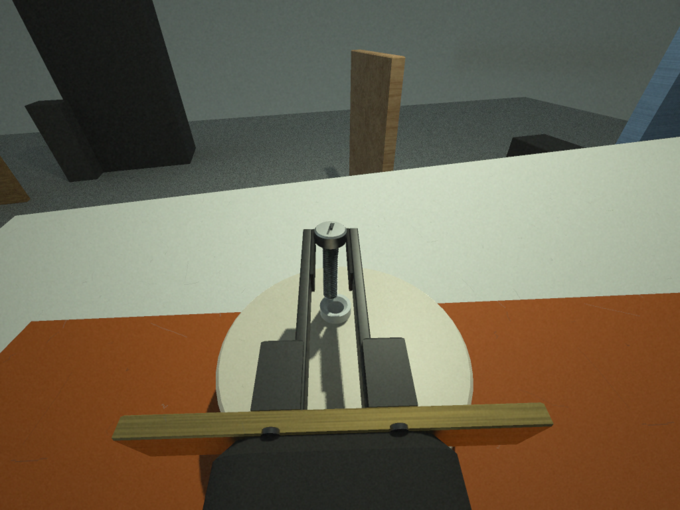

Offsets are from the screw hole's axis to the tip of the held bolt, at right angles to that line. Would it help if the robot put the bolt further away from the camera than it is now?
No
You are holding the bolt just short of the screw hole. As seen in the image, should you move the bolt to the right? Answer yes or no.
Yes
